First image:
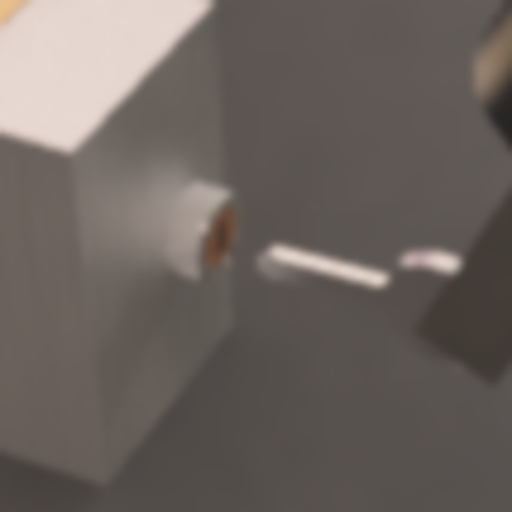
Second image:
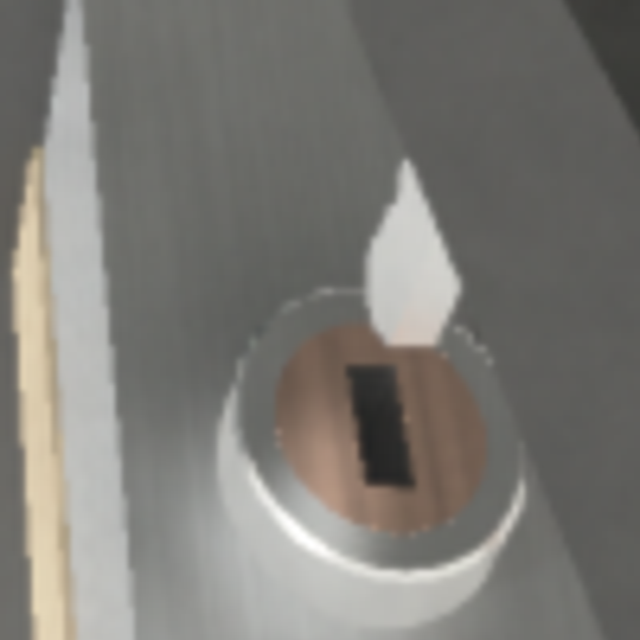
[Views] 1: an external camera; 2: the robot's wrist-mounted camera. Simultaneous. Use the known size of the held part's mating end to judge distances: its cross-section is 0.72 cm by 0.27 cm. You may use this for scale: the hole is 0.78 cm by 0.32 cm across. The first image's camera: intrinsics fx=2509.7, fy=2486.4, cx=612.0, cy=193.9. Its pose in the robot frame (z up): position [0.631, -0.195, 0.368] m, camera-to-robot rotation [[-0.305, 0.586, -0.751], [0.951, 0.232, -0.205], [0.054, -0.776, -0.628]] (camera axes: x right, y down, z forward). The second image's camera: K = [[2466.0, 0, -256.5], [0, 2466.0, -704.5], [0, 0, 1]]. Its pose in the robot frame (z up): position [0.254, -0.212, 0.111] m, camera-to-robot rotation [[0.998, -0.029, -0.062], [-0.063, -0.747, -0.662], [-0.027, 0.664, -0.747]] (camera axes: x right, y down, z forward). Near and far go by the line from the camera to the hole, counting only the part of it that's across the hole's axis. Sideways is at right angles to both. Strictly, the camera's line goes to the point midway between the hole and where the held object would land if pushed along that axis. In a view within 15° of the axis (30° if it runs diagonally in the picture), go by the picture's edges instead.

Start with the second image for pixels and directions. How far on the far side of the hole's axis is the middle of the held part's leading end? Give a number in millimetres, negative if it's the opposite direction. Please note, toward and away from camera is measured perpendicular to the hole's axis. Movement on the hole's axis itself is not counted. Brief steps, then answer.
The second image: tip at (391, 308), hole at (379, 425)
The first image: tip at (260, 261), hole at (221, 237)
Let g be the gap along the axis, d the offset away from the second image's camera, and s the offset to the right in the second image
s ≈ -1.7 mm
In the second image it looks 6.5 mm out along the axis: 0.45 g + 0.89 d + 0.01 s = 6.5
In the first image it looks 9.0 mm out along the axis: 0.92 g + 0.11 d - 0.37 s = 9.0
Solving: g = 8.8 mm, d = 2.9 mm
So: 2.9
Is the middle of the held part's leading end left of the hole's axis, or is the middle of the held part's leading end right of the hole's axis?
Left
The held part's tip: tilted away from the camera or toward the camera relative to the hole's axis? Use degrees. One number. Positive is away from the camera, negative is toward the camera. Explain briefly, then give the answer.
If it were straight, the held part would be seen about 29° from end-on
It's seen about 27° from end-on
Its back end leans 29 - 27 = 2° toward the camera, so its tip points away from the camera
So: 2
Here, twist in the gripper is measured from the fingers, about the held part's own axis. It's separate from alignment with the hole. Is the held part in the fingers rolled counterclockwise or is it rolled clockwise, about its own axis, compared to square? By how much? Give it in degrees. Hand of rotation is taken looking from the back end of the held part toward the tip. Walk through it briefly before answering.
Across its tip, its midline runs from (370, 308) to (413, 308)
Square in the fingers, that would run from (370, 308) to (413, 308)
So it's rolled about 0°
So: 0 degrees
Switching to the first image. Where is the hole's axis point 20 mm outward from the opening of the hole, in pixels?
(310, 264)
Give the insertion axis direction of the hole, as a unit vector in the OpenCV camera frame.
[-0.93, -0.27, 0.25]
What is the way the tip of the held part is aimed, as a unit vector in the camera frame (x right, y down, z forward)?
[-0.93, -0.23, 0.28]
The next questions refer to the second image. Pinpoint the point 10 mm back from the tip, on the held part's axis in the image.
(422, 235)
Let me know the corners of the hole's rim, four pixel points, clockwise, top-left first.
(344, 363), (395, 365), (416, 489), (364, 487)
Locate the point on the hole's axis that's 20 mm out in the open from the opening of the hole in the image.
(438, 272)
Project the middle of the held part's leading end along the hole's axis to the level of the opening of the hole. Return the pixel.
(368, 372)
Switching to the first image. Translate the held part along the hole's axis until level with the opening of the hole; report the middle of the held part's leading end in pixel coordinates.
(222, 249)
